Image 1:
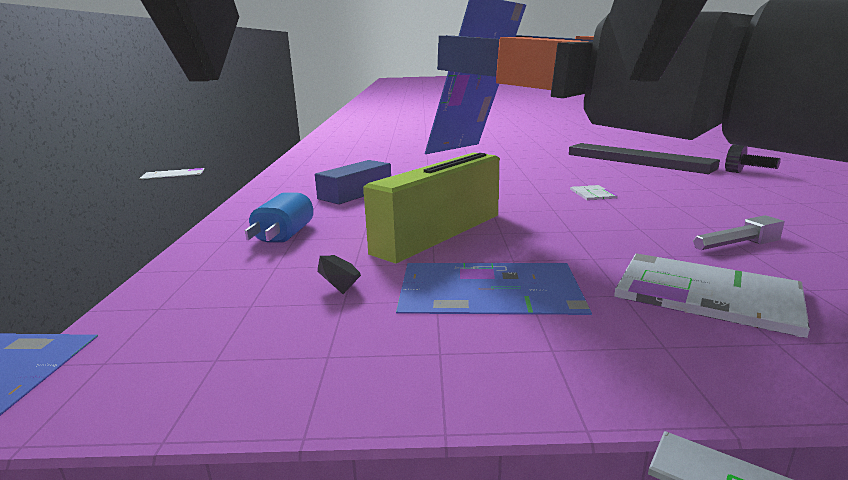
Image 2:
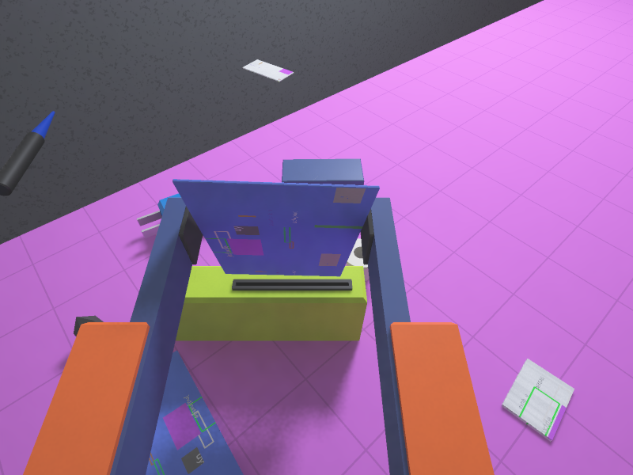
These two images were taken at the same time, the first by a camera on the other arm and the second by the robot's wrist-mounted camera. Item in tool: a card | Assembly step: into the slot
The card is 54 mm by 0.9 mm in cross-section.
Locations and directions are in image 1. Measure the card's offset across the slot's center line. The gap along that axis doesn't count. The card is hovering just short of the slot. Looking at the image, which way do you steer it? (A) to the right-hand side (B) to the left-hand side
A
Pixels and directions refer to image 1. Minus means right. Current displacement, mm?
2.2 mm
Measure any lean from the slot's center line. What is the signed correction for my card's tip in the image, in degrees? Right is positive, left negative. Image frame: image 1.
17.3°
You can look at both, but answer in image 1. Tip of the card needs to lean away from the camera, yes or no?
No
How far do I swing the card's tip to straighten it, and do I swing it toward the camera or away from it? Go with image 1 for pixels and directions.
9.7°, toward the camera
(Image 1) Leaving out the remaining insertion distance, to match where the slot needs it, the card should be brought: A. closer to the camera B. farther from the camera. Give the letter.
B
